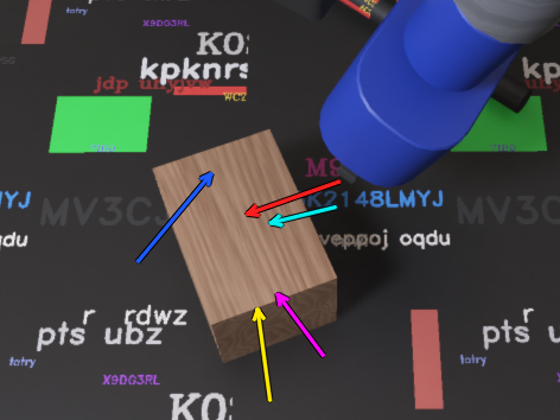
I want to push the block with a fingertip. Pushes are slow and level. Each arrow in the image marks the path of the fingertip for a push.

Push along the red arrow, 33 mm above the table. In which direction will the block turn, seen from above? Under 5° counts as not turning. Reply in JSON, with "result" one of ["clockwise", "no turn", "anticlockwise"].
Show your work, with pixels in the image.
The push goes from (339, 181) to (247, 213).
In the image, it goes mostly left.
The center of mass is at (246, 246). Projected to the push's height, it's at (245, 240).
The push's line passes above the center of mass.
Pushing left, above the center of mass, turns it counterclockwise.
Answer: {"result": "anticlockwise"}
